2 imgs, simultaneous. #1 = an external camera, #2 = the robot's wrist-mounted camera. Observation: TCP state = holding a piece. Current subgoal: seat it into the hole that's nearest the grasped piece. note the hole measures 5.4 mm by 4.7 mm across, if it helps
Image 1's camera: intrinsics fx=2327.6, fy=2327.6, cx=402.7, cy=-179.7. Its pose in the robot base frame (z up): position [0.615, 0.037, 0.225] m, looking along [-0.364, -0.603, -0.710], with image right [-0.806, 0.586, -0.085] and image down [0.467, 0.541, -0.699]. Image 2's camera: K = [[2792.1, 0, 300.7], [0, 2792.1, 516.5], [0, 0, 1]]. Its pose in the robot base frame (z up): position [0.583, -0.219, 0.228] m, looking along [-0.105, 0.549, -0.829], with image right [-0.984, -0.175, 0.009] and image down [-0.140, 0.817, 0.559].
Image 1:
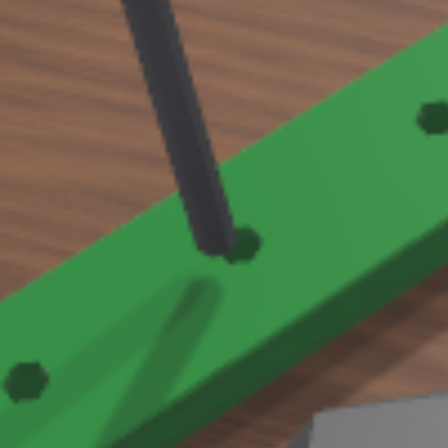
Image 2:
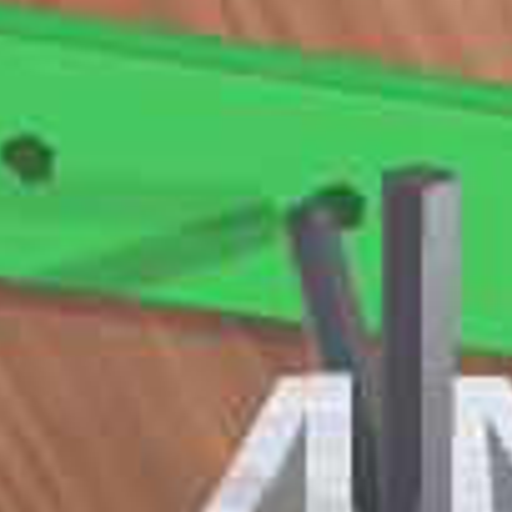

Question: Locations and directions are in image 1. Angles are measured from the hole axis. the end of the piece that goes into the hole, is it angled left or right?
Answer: right
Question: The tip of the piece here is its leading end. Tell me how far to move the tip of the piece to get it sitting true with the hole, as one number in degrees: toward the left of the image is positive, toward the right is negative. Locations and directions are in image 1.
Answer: 2.0°
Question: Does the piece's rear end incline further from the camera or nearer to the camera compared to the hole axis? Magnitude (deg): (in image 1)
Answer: 10.9 degrees further
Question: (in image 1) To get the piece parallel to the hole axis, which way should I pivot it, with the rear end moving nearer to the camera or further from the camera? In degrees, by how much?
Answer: 10.9 degrees nearer
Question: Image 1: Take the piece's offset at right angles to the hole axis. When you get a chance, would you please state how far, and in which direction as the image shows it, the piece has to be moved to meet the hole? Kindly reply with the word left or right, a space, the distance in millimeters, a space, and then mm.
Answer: right 2.3 mm
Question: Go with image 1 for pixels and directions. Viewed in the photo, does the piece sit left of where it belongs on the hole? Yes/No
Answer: Yes
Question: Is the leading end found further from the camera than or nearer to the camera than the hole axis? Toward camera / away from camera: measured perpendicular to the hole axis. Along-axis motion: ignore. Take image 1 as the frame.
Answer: nearer
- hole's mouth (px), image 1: (239, 244)
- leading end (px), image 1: (217, 244)
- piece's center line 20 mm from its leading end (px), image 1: (178, 111)
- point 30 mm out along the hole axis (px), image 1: (200, 78)
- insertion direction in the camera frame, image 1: [0.08, 0.70, 0.71]
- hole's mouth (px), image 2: (337, 208)
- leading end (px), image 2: (307, 222)
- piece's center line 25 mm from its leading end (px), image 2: (333, 317)
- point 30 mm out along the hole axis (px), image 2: (345, 384)
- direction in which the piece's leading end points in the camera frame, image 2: [-0.08, -0.40, 0.91]
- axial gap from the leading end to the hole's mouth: 2.9 mm
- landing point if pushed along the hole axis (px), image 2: (307, 207)
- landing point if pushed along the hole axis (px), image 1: (221, 259)
